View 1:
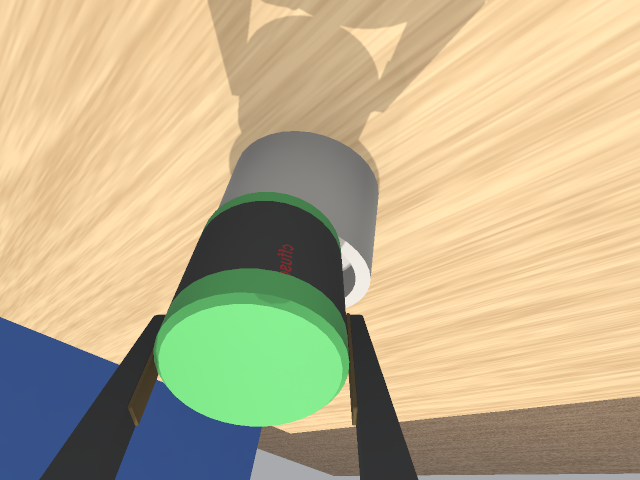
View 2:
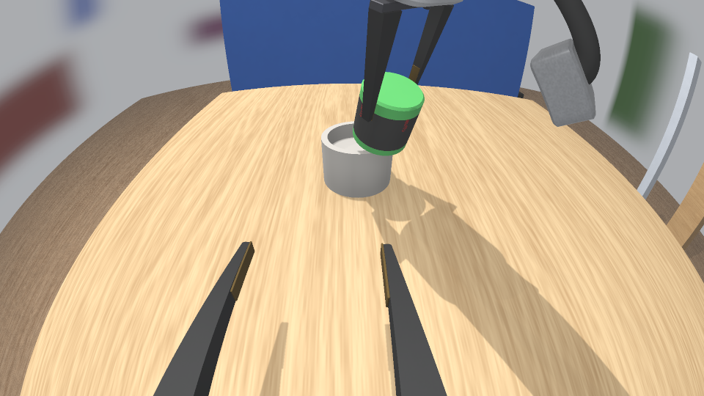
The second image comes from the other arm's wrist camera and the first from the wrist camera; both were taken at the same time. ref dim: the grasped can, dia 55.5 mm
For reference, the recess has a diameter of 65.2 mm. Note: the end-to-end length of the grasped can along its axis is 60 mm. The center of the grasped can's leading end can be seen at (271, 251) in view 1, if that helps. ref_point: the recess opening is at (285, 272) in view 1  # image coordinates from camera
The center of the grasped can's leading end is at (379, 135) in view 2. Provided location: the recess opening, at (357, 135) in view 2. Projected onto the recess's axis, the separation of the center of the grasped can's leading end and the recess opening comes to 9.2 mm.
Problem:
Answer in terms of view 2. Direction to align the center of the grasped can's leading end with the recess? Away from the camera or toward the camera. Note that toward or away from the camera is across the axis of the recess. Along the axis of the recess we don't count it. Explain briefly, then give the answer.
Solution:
View 2: leading end at (379, 135), recess at (357, 135)
View 1: leading end at (271, 251), recess at (285, 272)
Let g be the gap along the axis, d the offset away from view 2's camera, and s the offset to the right in view 2
s ≈ 22.9 mm
In view 2 it looks 0.4 mm out along the axis: 0.89 g + 0.45 d - 0.02 s = 0.4
In view 1 it looks -7.5 mm across the axis (right is positive): -0.62 d - 0.78 s = -7.5
Solving: g = 9.4 mm, d = -16.7 mm
=> away
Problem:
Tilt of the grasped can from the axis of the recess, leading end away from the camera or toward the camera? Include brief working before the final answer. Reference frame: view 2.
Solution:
If it were straight, the grasped can would be seen about 64° from end-on
It's seen about 46° from end-on
Its tail end leans 64 - 46 = 18° toward the camera, so its leading end points away from the camera
=> away
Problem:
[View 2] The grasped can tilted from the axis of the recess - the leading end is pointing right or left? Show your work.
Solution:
Leading end at (379, 135)
50 mm back along its center line: (391, 97)
If it were straight, that would be at (382, 88)
The difference has a component of 8.4 px right
At about 1.12 px/mm, that's 8.4 / 1.12 = 7.5 mm
Its tail end leans asin(7.5 / 50) = 9° that way, so its leading end points left
=> left
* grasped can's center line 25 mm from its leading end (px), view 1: (264, 292)
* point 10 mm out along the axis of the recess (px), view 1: (281, 290)
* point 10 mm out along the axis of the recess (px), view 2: (357, 127)
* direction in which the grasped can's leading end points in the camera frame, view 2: [-0.13, 0.51, 0.85]
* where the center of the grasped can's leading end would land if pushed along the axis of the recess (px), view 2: (379, 143)
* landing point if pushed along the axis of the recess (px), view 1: (276, 233)
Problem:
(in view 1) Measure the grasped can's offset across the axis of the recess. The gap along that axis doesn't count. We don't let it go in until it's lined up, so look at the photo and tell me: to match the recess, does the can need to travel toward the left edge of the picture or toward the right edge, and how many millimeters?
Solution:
Toward the right edge, 8.2 mm
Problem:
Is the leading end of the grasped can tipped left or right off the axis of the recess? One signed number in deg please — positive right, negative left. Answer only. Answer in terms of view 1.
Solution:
-4
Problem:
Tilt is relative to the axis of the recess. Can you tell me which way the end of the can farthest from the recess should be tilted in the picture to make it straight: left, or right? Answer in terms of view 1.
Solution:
Left
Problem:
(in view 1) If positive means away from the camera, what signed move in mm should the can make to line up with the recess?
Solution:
+27.0 mm
